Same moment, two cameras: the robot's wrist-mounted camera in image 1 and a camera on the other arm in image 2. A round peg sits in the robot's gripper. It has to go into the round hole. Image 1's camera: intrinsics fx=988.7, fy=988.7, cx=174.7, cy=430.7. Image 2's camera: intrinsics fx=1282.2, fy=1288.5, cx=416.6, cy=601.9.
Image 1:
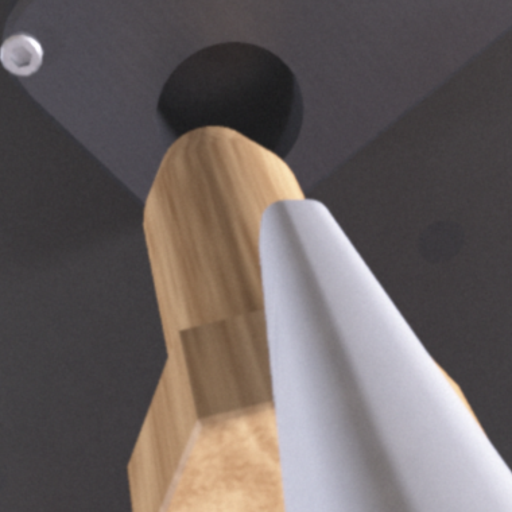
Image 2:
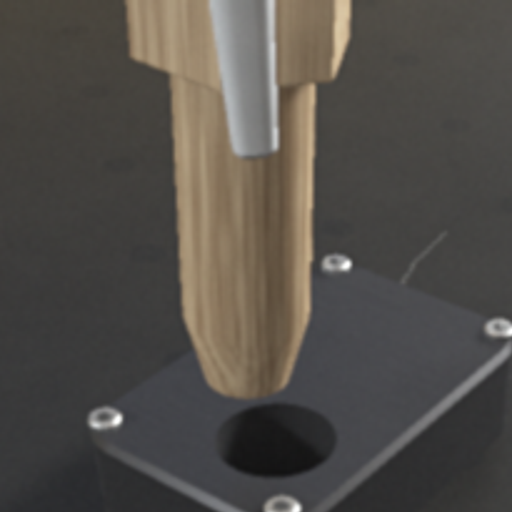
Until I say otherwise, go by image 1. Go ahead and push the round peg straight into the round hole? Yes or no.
No. Swing the round peg's tail end 3 degrees left, pivoting on its leading end. Shift the round peg 5.2 mm right and 0.7 mm towards the camera. Then guide it straight in.

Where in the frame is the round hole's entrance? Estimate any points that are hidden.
[229, 117]

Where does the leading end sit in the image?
[209, 175]

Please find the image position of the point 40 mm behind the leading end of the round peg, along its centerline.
[254, 314]

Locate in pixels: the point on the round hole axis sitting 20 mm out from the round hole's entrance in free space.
[243, 170]

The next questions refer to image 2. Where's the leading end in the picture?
[247, 374]

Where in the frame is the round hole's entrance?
[276, 439]

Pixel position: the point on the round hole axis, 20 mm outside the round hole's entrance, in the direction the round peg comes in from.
[270, 357]

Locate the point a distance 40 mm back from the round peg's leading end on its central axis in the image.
[244, 179]

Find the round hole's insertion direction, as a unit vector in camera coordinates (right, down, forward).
[-0.03, 0.71, 0.70]

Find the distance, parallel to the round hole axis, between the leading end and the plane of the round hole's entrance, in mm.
17.7 mm

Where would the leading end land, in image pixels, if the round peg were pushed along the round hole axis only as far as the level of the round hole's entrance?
[253, 447]

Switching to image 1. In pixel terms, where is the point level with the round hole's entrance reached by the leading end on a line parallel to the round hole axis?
[200, 128]
